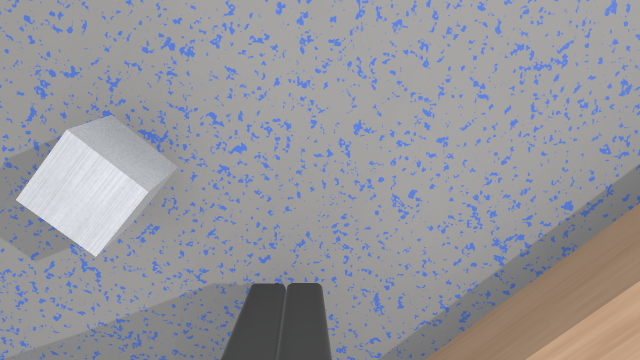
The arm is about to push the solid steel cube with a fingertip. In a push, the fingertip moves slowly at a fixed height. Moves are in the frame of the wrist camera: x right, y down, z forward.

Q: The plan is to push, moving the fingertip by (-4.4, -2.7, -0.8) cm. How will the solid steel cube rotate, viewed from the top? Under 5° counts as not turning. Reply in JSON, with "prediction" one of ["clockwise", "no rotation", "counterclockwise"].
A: {"prediction": "clockwise"}
